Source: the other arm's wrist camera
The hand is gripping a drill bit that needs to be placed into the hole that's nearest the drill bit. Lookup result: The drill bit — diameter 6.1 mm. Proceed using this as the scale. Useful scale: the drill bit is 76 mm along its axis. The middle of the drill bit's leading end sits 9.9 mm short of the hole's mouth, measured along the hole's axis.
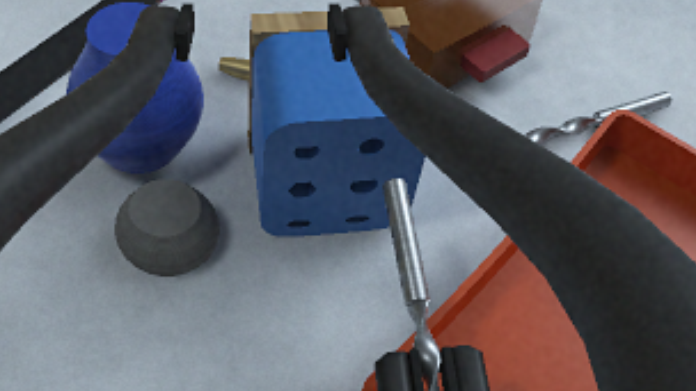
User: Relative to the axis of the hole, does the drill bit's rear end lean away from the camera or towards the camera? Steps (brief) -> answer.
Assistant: Leading end at [393, 182]
50 mm back along its center line: [429, 366]
If it were straight, that would be at [436, 353]
The difference has a component of 13.6 px away from the camera
At about 1.56 px/mm, that's 13.6 / 1.56 = 8.7 mm
Its rear end leans asin(8.7 / 50) = 10° that way, so its leading end points towards the camera
Final answer: away

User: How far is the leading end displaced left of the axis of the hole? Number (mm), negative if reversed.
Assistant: -3.2

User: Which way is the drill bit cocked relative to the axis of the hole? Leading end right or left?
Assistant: right

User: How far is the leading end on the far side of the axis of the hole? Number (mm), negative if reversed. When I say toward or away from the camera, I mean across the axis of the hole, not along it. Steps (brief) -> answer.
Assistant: Leading end at [393, 182], hole at [371, 147]
Gap along the axis ≈ 9.9 mm
Pushed straight in, it lands at [386, 153]
Its miss has a component of 9.8 px away from the camera
Scale that way ≈ 2.26 px/mm
Offset = 9.8 / 2.26 = 4.3 mm
Final answer: 4.3
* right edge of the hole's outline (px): [383, 143]
